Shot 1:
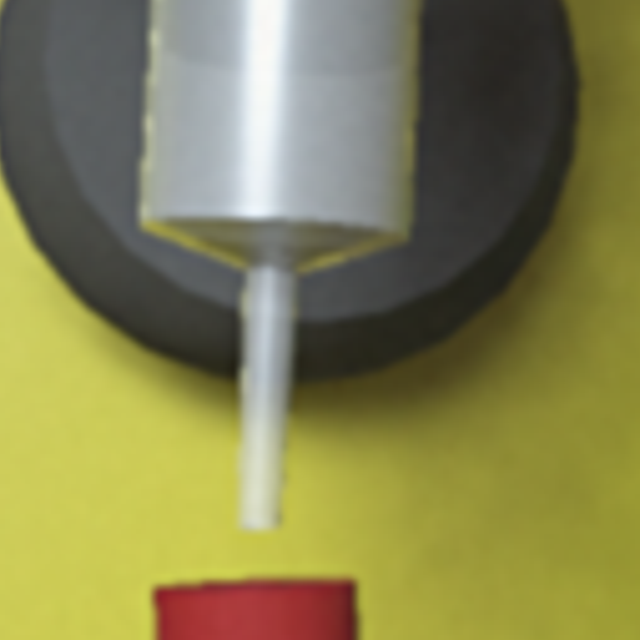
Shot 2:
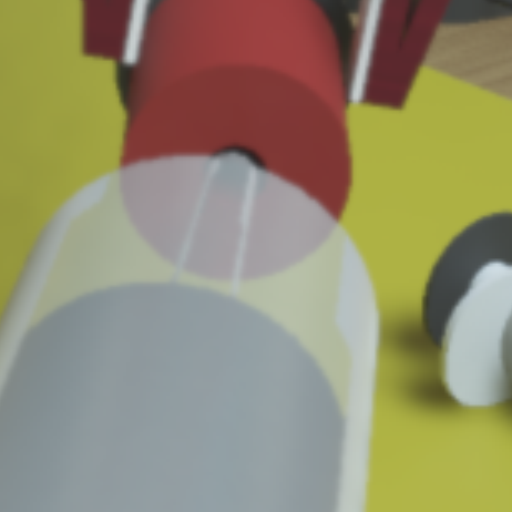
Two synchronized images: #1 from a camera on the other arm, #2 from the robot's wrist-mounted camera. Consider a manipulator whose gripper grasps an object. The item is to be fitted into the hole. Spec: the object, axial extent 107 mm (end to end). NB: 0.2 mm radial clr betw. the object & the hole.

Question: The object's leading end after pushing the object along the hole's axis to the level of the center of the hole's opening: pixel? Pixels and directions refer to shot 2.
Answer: [232, 152]
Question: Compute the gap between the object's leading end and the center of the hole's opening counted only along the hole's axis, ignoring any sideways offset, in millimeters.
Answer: 4 mm
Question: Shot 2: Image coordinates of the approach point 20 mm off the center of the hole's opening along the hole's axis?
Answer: [234, 304]
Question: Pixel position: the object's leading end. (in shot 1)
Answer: [259, 528]
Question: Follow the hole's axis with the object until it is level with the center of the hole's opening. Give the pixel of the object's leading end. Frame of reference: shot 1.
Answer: [261, 584]
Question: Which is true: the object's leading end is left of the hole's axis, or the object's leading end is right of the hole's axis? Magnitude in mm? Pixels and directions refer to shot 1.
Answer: Right, 1 mm
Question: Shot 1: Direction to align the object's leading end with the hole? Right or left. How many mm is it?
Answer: Left, 1 mm
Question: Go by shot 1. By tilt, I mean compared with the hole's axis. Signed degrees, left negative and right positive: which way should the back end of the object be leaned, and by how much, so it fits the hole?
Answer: -5.2°
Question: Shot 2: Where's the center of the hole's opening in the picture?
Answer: [234, 175]
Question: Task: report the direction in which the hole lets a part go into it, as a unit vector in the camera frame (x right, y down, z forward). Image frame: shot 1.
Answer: [0.04, 1.00, 0.06]
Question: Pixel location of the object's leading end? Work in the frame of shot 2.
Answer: [231, 176]
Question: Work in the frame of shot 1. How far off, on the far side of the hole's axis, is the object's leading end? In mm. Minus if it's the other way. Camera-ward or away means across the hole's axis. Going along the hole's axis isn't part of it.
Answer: -2
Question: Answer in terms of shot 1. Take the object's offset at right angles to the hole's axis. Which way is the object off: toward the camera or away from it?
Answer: Toward the camera, 2 mm.
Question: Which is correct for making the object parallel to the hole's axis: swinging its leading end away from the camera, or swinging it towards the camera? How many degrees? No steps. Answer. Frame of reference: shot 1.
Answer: Away, 0.1 degrees
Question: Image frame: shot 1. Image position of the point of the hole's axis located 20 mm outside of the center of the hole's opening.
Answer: [244, 326]
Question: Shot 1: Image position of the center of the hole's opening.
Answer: [254, 583]
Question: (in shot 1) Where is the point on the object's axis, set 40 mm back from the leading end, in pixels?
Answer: [286, 15]
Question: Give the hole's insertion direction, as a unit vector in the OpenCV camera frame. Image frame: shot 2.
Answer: [0.10, -0.52, 0.85]
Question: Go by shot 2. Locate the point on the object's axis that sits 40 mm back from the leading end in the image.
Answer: [155, 477]
